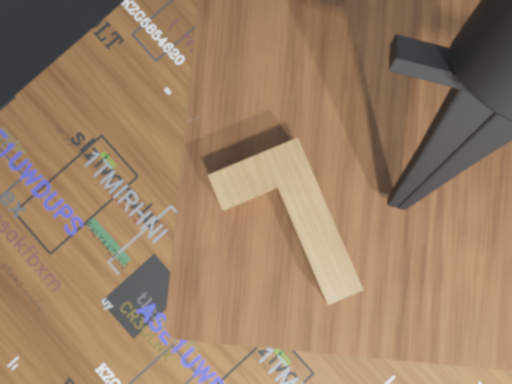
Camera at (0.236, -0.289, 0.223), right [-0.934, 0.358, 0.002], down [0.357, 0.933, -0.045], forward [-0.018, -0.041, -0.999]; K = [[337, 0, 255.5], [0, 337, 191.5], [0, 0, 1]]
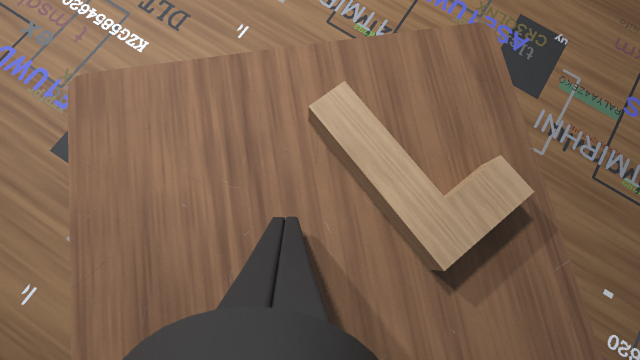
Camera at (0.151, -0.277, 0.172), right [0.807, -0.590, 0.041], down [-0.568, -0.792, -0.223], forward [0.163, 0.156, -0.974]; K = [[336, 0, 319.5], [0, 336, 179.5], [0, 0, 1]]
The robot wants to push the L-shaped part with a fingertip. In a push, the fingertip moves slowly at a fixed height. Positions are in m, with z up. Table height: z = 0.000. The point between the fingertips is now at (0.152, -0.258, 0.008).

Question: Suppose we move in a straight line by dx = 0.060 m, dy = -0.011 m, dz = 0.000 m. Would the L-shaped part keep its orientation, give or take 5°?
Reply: No.

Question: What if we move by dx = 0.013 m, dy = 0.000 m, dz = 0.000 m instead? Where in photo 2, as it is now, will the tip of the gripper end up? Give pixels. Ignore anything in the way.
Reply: (307, 207)
